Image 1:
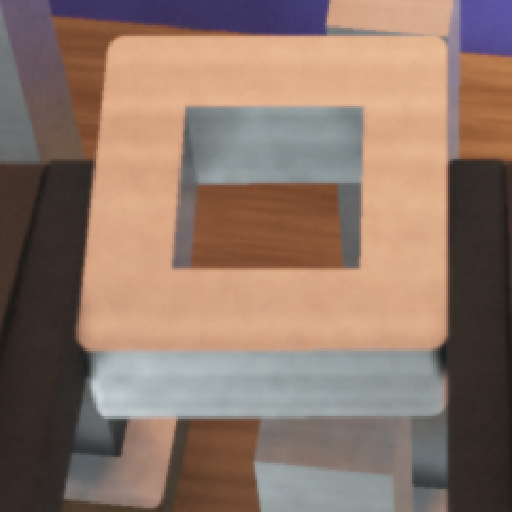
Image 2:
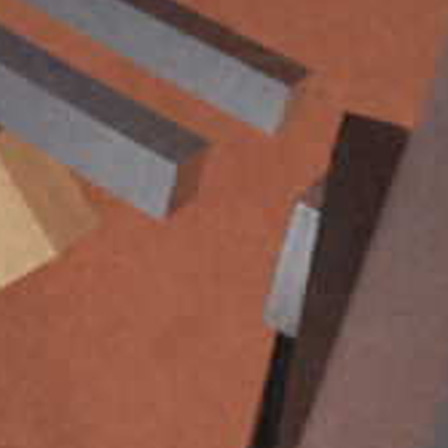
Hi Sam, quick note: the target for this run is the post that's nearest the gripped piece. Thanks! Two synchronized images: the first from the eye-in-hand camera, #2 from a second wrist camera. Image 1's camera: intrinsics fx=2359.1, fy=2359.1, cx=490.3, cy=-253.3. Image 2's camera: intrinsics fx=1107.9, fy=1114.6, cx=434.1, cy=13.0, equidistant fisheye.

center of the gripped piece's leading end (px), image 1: (279, 260)
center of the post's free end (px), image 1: (332, 402)
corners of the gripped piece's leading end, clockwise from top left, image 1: (125, 114), (447, 114), (447, 419), (94, 421)
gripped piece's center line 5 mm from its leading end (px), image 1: (272, 199)
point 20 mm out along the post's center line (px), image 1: (313, 175)
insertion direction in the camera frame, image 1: [-0.02, 0.64, 0.77]
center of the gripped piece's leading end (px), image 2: (310, 225)
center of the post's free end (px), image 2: (187, 181)
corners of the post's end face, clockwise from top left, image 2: (177, 166), (211, 142), (196, 196), (162, 222)
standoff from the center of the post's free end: 12.0 mm
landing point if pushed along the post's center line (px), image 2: (194, 163)
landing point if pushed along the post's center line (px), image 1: (293, 388)
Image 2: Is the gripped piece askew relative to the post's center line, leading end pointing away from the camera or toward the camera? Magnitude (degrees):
0°
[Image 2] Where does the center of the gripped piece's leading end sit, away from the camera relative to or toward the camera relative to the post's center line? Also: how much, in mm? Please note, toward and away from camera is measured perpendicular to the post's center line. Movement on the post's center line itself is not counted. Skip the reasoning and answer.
toward, 0.6 mm
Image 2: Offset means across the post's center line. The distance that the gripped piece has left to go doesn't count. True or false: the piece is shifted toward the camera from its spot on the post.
True
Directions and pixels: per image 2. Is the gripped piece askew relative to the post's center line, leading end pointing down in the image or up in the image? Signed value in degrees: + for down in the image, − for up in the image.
0
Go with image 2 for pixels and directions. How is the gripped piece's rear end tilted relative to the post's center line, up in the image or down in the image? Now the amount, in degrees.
0°
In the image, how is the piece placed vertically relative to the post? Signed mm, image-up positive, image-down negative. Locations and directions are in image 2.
+1.8 mm
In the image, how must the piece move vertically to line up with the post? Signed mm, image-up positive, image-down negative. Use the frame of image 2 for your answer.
-1.8 mm
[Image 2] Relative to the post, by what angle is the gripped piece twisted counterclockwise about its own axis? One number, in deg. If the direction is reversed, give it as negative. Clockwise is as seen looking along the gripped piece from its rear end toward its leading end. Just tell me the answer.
6
